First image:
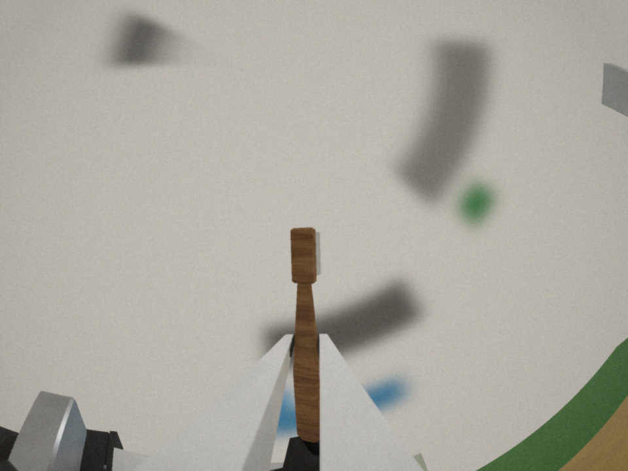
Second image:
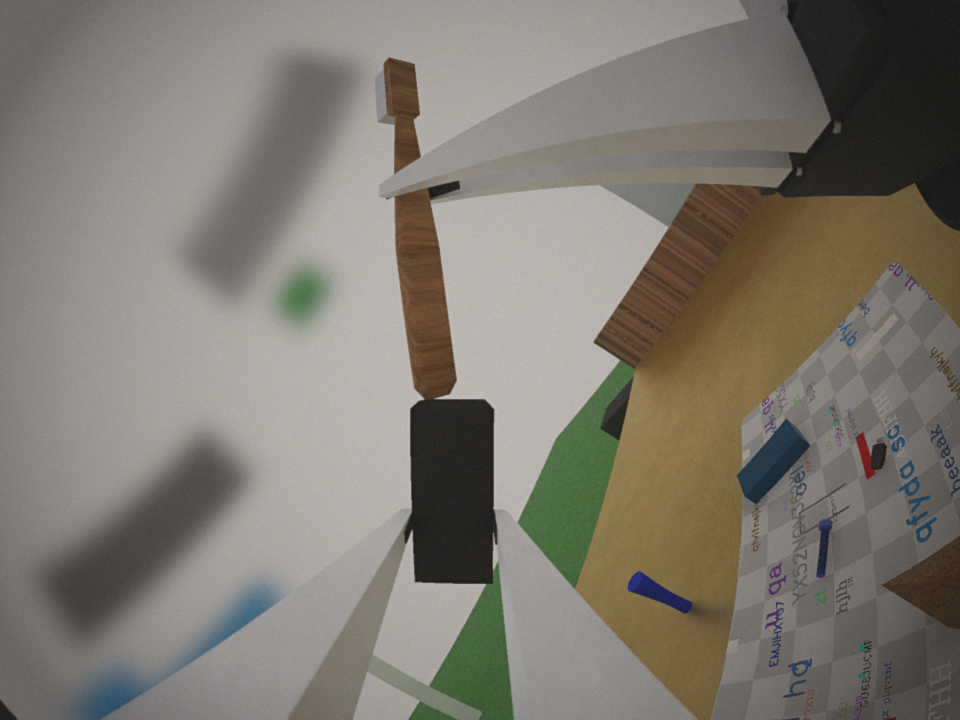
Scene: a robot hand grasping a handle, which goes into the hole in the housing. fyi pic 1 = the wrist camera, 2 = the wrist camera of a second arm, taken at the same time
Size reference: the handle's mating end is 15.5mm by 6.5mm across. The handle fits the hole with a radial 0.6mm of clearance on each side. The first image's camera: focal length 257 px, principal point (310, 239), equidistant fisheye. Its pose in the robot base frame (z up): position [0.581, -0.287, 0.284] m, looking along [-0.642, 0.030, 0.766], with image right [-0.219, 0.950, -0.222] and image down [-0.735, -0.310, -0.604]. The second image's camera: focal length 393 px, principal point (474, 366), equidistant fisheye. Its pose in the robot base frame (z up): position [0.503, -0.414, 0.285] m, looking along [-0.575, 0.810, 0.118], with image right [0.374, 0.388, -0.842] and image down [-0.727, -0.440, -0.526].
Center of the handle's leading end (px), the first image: (309, 439)
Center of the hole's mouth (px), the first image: (312, 445)
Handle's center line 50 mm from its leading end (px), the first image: (307, 371)
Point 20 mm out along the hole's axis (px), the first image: (319, 423)
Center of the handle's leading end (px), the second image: (437, 396)
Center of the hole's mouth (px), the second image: (451, 400)
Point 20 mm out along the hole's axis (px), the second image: (451, 338)
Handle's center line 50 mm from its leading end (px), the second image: (417, 242)
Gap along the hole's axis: 0.001 m
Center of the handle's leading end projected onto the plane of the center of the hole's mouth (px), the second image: (437, 400)
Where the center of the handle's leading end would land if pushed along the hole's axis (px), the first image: (309, 440)
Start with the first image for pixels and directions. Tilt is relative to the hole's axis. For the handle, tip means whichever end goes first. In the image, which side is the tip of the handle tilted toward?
Right
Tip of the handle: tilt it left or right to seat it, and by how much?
Left by 12.3°
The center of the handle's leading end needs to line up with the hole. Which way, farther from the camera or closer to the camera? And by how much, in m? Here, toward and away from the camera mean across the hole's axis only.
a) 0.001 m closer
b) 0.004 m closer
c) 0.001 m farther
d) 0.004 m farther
b
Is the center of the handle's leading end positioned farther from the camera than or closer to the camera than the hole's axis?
Farther
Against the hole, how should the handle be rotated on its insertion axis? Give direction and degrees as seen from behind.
Clockwise 39.5°
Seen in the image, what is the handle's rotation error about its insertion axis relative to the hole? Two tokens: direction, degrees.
anticlockwise 39.5
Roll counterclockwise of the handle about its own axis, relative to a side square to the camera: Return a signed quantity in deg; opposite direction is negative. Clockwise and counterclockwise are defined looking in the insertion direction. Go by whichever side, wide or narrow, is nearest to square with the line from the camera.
-23.2
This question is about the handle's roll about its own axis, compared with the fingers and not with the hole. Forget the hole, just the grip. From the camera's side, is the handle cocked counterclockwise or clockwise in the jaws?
clockwise
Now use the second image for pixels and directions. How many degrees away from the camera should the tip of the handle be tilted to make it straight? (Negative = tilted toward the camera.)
-9.3°
